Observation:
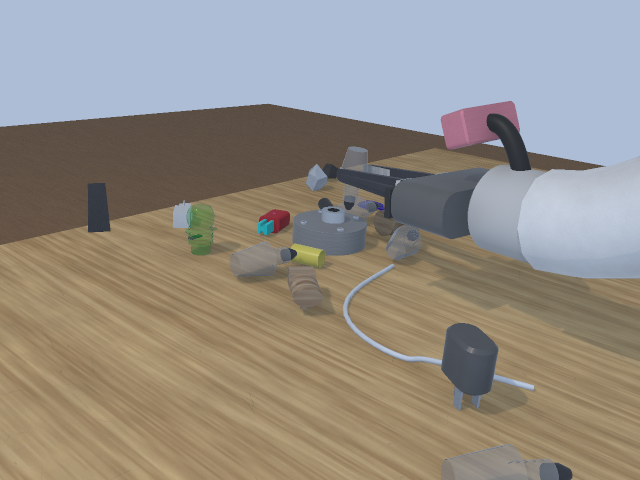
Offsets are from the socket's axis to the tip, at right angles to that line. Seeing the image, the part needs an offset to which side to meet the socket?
The left
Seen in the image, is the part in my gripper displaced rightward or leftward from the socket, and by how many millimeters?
Rightward, 14.6 mm
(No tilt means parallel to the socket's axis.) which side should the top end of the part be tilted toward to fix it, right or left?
left
